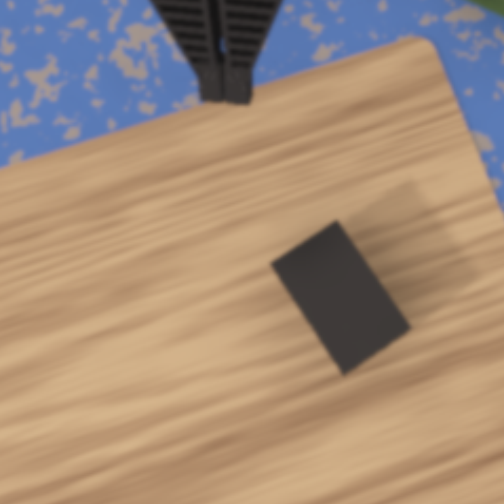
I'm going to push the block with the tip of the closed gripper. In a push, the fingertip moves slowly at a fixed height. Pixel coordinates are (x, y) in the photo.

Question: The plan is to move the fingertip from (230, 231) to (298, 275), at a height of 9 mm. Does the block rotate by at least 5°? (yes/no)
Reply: no
